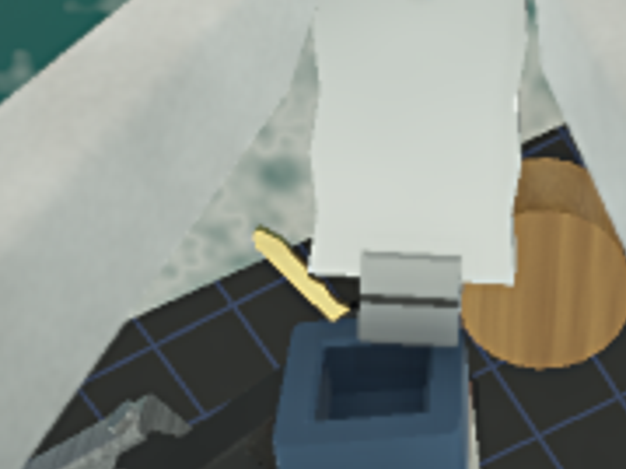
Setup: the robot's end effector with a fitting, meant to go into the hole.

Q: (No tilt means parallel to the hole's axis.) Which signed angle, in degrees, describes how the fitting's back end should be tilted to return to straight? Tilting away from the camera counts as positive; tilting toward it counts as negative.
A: -6°
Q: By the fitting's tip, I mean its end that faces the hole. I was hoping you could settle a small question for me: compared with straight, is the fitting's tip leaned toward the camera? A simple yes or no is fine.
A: Yes
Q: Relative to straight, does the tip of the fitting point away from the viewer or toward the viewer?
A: toward
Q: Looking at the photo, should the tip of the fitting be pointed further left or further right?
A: It should be pointed further right.
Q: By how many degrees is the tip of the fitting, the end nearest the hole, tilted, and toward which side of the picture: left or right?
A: 9° to the left
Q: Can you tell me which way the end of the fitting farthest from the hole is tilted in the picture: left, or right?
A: Right
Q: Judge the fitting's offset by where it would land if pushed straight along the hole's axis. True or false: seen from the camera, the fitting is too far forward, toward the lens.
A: False
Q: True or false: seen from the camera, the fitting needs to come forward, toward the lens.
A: True
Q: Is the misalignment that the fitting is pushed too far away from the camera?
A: Yes
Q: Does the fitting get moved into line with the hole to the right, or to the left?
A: left
